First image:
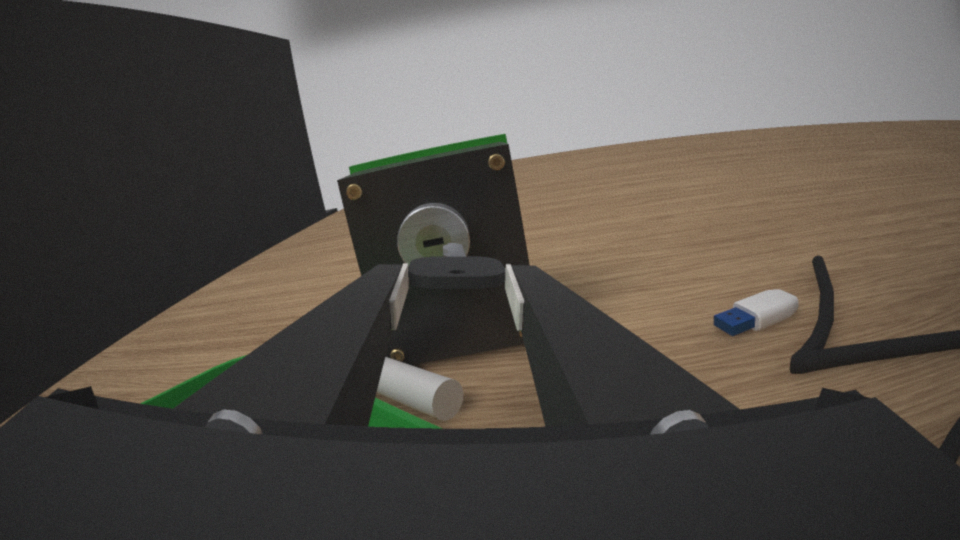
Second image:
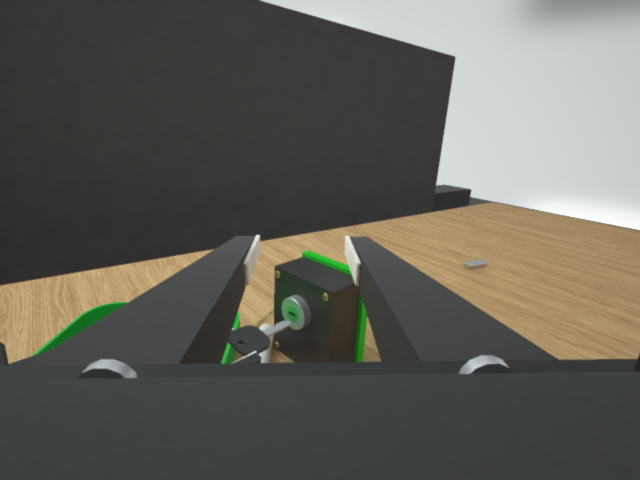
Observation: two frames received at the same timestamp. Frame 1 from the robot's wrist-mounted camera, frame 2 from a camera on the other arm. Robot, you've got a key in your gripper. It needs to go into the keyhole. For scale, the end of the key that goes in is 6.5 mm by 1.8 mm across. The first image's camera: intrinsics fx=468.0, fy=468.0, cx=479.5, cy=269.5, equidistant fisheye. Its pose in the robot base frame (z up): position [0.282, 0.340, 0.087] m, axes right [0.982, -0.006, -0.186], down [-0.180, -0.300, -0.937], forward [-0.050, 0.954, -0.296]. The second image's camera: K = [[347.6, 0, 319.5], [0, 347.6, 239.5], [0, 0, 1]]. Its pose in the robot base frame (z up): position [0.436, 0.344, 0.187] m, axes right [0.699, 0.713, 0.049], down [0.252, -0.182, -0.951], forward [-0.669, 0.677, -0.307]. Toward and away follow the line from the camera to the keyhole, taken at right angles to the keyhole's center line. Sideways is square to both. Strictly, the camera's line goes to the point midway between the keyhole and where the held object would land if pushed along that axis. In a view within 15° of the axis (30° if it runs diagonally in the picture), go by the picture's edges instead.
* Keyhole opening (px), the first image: [433, 242]
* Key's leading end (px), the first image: [451, 245]
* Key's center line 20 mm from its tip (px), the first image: [453, 257]
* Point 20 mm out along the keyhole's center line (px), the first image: [430, 257]
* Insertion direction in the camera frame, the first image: [-0.05, -0.29, 0.96]
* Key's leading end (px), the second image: [289, 321]
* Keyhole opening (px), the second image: [292, 314]
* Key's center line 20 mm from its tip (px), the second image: [268, 331]
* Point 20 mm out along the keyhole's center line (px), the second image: [271, 323]
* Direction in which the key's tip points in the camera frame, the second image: [0.64, -0.15, 0.76]
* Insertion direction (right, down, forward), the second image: [0.69, -0.19, 0.70]
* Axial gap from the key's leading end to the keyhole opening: 8.8 mm
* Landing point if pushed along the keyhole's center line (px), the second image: [298, 317]
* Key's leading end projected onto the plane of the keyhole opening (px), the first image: [451, 239]
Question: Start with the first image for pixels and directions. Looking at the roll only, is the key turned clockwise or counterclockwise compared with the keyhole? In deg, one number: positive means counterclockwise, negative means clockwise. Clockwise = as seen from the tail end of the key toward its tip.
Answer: -12
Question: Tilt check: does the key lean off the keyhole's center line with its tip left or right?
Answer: Left
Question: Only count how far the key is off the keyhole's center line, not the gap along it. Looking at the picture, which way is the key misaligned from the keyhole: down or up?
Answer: Up
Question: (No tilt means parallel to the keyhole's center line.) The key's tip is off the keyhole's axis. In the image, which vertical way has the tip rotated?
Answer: Down
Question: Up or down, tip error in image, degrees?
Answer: Down 4°
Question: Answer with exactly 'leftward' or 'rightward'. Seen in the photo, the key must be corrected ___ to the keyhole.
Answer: leftward
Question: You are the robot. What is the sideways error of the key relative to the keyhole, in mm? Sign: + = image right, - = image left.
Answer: +6.4 mm
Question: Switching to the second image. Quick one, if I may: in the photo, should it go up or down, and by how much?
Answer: Up, 4.3 mm
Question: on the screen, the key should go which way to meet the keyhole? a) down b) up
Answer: b
